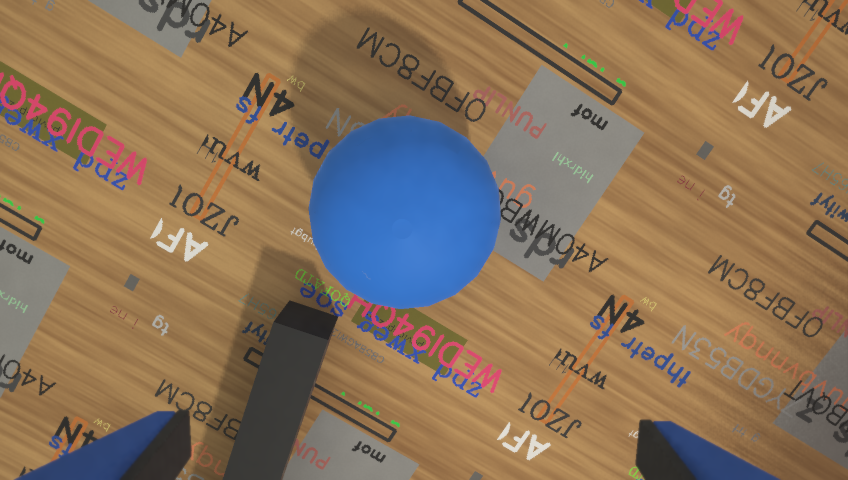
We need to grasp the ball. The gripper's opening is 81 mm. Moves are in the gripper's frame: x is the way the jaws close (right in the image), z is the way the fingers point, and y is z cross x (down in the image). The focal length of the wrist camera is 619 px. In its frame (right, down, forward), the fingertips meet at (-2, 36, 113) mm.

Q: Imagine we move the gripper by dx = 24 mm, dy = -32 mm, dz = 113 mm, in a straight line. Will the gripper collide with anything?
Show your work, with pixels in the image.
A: Path of the gripper's tip: (414, 437) to (488, 195)
Height above the table: 139 mm to 26 mm
After 86 mm, a finger hits the ball at (340, 222).
Answer: Yes

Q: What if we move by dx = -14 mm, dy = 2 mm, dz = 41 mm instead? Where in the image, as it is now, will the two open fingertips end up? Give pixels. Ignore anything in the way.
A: (197, 355) and (525, 362)

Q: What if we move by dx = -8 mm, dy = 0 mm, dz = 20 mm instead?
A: (188, 385) and (567, 393)
